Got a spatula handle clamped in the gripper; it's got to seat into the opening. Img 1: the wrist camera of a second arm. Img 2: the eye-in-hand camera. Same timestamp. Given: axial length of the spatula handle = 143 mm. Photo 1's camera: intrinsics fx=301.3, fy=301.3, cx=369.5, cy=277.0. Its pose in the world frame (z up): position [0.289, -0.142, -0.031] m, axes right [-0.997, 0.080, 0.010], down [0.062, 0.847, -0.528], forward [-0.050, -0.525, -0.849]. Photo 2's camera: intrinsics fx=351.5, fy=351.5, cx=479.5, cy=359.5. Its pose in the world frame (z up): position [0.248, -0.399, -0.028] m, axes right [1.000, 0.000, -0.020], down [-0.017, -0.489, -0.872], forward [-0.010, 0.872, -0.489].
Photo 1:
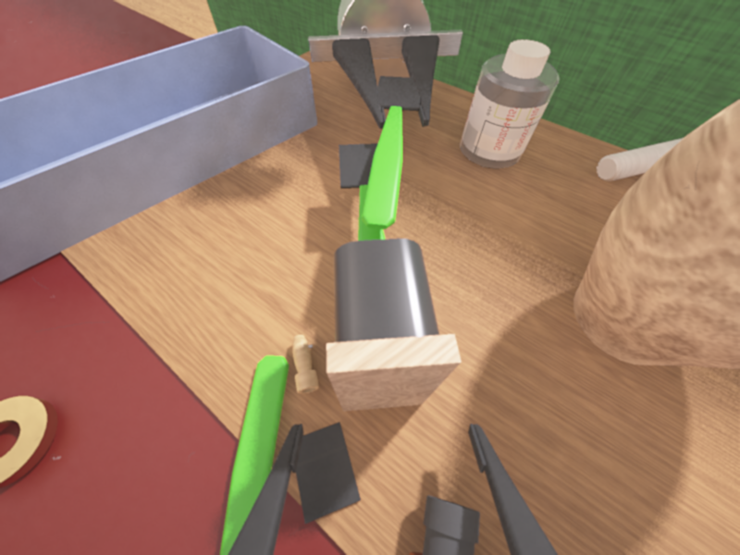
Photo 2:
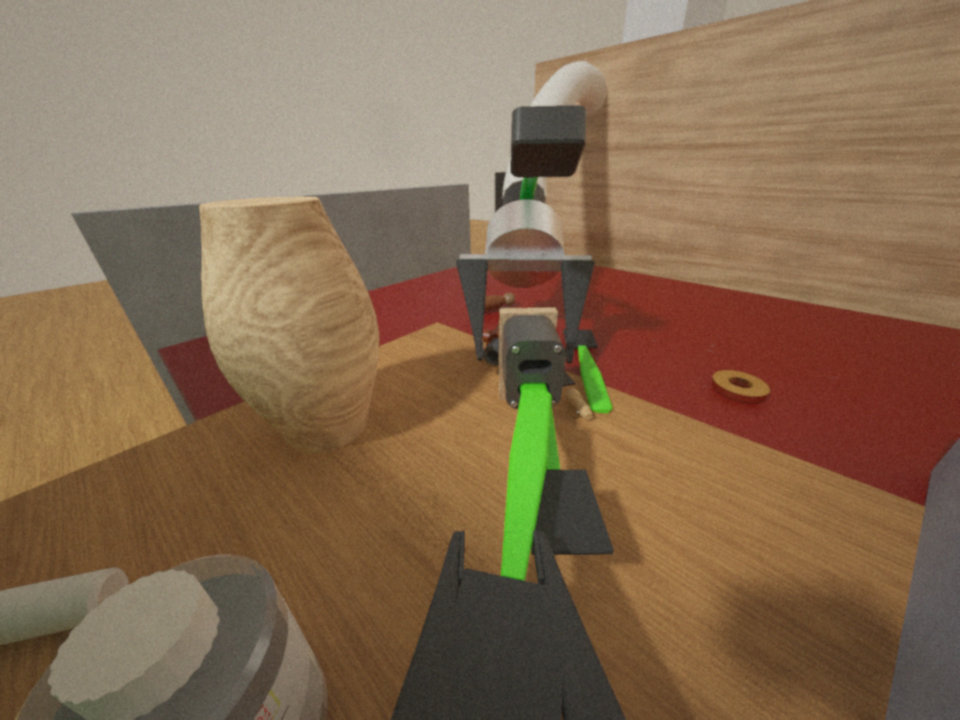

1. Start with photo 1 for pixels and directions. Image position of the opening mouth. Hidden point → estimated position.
(377, 265)
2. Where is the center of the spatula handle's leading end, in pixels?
(377, 226)
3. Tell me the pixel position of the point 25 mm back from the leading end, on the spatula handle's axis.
(383, 190)
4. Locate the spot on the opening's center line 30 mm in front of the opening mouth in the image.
(371, 214)
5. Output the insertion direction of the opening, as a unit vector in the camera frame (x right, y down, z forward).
[0.08, 0.85, -0.53]
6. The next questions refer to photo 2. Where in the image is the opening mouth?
(535, 366)
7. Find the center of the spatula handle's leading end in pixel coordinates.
(536, 391)
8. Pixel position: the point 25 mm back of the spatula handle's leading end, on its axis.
(533, 419)
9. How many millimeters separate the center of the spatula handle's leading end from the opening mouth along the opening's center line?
23.9 mm
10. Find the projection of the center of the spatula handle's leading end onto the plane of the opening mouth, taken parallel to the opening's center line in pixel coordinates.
(531, 369)
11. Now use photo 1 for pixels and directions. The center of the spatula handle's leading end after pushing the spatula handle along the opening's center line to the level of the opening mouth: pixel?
(382, 268)
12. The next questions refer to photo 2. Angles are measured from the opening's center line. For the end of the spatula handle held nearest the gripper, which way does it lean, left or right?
left
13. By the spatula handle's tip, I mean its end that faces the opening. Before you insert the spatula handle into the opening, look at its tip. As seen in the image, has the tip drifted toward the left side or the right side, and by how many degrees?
The right side, 11.8 degrees
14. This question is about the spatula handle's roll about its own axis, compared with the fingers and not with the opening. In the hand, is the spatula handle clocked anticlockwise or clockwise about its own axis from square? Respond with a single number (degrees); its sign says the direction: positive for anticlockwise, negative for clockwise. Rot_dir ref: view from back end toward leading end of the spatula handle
0.0
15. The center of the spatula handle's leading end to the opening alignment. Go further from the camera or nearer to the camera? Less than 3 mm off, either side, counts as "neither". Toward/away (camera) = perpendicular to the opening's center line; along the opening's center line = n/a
neither
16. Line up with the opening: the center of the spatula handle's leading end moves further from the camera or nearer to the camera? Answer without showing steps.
Nearer
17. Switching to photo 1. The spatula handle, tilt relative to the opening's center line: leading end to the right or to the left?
Left
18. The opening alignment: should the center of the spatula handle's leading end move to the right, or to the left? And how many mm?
2.0 mm left
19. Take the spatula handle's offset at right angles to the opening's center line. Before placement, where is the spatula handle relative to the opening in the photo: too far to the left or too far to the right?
It's too far to the right.
